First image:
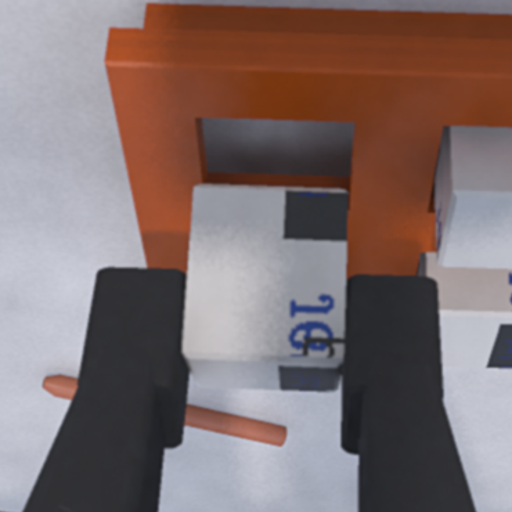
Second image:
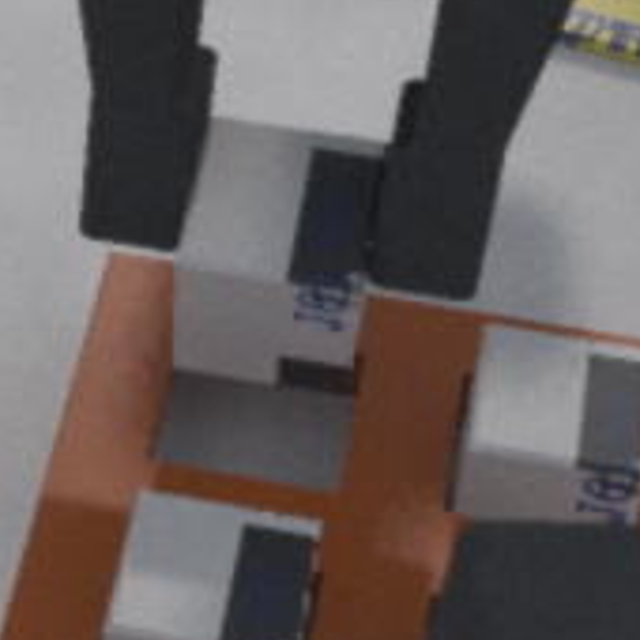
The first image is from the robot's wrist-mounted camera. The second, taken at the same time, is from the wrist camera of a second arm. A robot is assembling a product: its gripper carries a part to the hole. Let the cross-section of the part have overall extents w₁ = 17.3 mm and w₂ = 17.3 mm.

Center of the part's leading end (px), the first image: (273, 210)
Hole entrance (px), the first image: (276, 166)
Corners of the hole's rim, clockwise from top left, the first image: (194, 117), (356, 122), (349, 210), (204, 205)
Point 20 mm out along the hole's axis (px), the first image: (268, 306)
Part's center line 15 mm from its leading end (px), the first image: (267, 333)
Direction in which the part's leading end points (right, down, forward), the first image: [0.04, -0.96, 0.29]
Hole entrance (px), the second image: (258, 406)
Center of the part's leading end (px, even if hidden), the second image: (274, 311)
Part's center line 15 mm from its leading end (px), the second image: (281, 229)
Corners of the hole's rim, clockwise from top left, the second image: (181, 324), (364, 355), (338, 493), (147, 459)
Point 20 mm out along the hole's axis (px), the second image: (276, 266)
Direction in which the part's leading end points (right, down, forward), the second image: [0.07, 0.46, 0.88]
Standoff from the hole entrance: 0.9 cm
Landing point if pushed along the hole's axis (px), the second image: (265, 375)
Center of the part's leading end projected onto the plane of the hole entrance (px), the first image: (276, 145)
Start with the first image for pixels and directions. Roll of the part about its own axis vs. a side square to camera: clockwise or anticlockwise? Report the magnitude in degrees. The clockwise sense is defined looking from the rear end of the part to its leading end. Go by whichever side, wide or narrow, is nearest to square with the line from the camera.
2° anticlockwise
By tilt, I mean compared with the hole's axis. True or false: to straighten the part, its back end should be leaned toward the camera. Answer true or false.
true
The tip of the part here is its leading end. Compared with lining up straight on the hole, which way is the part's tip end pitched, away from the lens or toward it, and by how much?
Toward the lens, 13°
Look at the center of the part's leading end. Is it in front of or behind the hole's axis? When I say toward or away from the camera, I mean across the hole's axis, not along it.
In front
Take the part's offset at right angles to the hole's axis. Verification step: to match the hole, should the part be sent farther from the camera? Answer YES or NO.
YES
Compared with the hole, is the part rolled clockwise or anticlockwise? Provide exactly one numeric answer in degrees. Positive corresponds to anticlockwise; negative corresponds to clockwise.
0
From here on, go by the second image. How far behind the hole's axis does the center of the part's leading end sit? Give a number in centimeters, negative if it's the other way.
0.4
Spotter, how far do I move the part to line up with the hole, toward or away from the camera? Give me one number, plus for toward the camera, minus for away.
+4 mm
